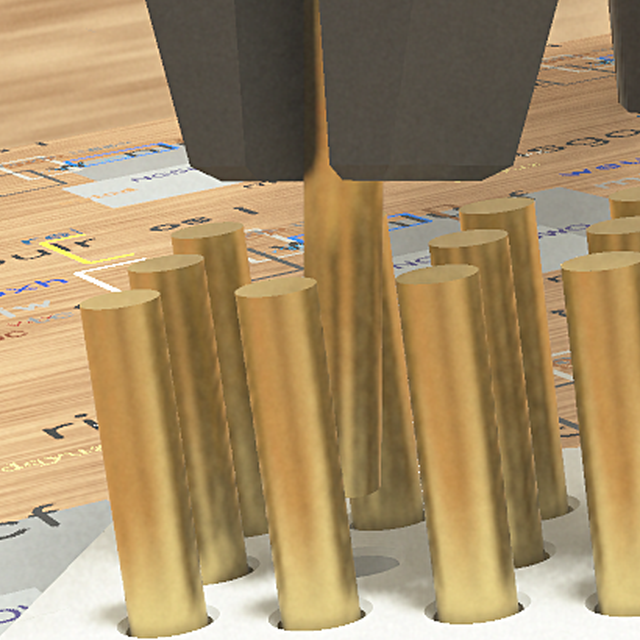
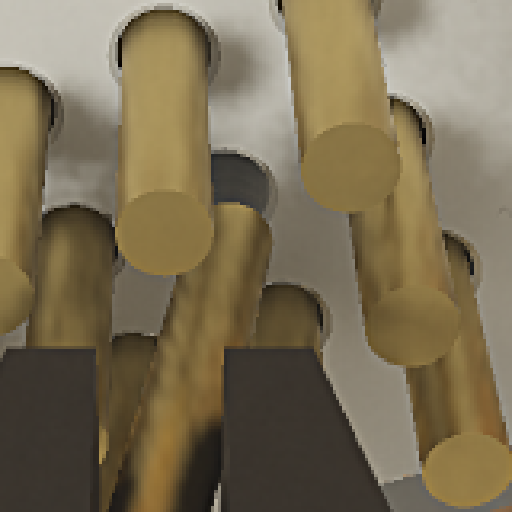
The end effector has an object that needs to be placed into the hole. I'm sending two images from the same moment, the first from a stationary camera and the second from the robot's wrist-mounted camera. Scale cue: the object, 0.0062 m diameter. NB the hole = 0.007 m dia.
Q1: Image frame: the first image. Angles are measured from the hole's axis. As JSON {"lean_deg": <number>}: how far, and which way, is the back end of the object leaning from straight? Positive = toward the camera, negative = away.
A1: {"lean_deg": 5.3}
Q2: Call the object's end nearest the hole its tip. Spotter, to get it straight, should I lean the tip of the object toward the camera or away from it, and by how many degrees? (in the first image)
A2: Toward the camera, 5.3°
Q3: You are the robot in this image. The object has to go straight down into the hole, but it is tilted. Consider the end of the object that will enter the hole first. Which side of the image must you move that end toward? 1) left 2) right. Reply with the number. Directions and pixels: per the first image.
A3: 2
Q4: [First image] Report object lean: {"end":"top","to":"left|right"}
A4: {"end":"top","to":"right"}
